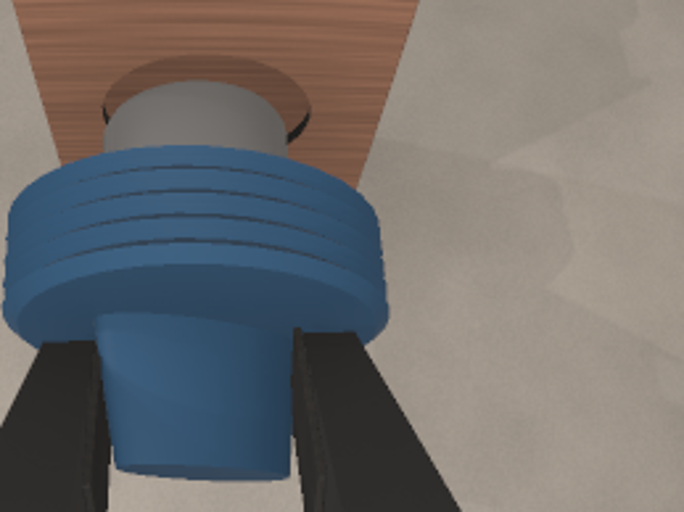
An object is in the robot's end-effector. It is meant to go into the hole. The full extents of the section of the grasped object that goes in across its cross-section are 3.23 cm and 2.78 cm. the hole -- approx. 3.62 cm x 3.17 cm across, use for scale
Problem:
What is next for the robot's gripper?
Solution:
Tilt the object's tail end 2.2° to the left and 2.9° further from the camera, pivoting on its tip. Turn it 27.4° anticlockwise, as seen from its tail end. Move the object 1.7 mm to the right and 1.9 mm nearer to the camera. Then slide it straight in.
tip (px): (194, 132)
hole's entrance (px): (206, 114)
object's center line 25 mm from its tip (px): (199, 281)
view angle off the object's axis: 56.3°
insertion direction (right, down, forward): [-0.01, -0.95, 0.30]
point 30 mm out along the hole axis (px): (204, 299)
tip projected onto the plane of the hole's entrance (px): (195, 121)
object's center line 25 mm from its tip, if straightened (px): (192, 284)
